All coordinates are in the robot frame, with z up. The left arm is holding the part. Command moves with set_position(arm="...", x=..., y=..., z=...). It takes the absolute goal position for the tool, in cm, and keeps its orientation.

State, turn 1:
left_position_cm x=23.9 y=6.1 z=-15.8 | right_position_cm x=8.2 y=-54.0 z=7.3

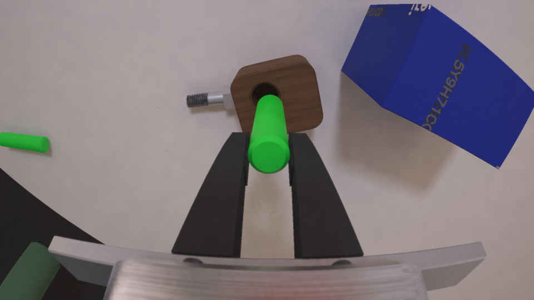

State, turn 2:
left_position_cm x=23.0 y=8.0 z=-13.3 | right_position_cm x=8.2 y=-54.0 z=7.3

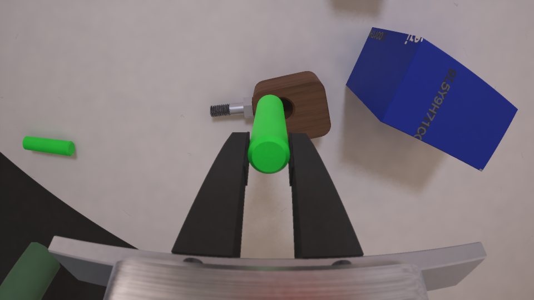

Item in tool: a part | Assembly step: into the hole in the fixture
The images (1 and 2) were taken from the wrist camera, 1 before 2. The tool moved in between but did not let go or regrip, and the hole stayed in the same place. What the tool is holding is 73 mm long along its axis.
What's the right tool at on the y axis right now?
-54.0 cm

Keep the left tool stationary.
set_position(arm="left", x=23.0, y=8.0, z=-13.3)

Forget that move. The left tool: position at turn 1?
x=23.9 y=6.1 z=-15.8
